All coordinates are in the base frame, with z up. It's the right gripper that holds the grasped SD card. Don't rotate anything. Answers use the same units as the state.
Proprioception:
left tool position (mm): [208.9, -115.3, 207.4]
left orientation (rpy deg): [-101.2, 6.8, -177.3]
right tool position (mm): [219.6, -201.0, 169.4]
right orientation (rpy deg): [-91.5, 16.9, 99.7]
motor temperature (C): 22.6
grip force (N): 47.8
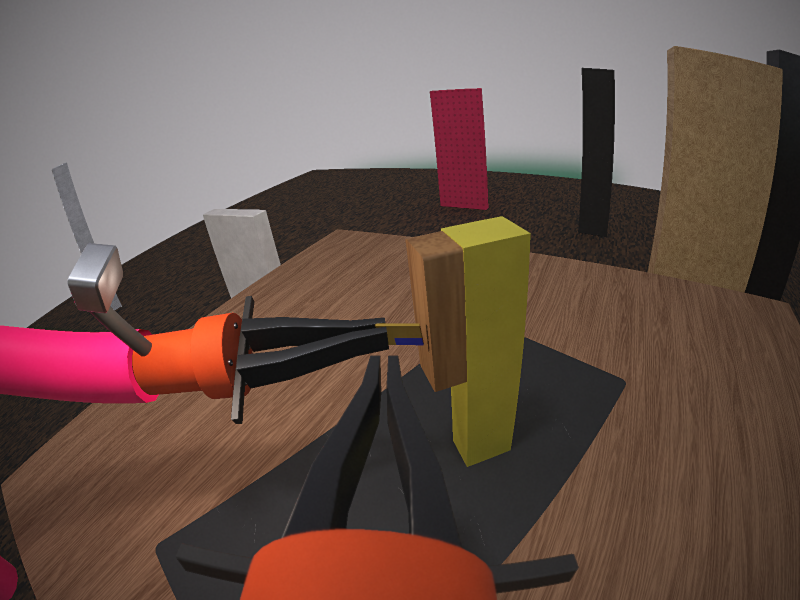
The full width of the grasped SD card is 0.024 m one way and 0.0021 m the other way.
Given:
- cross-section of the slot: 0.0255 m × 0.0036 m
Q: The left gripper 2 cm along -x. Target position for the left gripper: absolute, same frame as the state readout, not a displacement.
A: [188.9, -115.3, 207.4]
